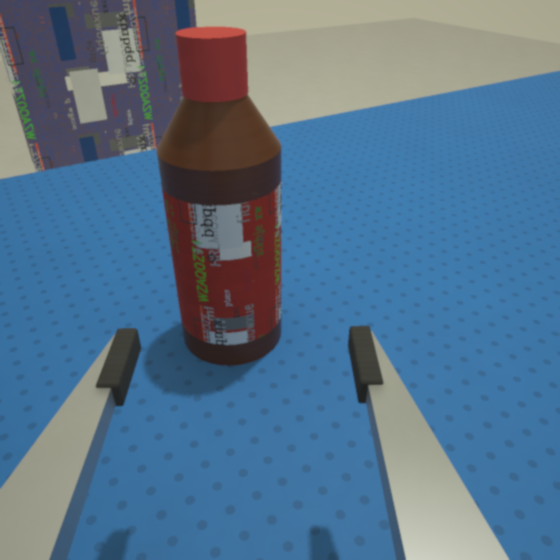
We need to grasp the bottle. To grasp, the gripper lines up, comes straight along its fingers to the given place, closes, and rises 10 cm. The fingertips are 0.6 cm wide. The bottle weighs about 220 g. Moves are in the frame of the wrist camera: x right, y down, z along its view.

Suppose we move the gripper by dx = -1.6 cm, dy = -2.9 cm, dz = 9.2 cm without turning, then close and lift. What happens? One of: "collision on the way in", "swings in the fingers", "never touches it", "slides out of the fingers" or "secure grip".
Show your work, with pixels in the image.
Open fingertips: (158, 260) and (291, 258)
Their height above the table: 5.3 cm
Way in: clear.
The fingers overlap it by 2.1 cm from their tips.
Width at the pads: 5.3 cm
Once gripped, the pads press on it about 15° from head-on.
Weight: about 220 g
Center of mass: (225, 231)
The pads can hold that.
Answer: secure grip

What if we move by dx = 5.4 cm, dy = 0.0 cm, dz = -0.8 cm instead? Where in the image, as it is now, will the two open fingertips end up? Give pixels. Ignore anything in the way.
(308, 340) and (526, 338)

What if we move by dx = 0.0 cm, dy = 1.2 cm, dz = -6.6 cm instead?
(44, 442) and (394, 437)

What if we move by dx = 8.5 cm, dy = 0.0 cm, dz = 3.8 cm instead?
(381, 327) and (549, 325)

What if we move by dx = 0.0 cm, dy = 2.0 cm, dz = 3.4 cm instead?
(164, 380) and (336, 378)
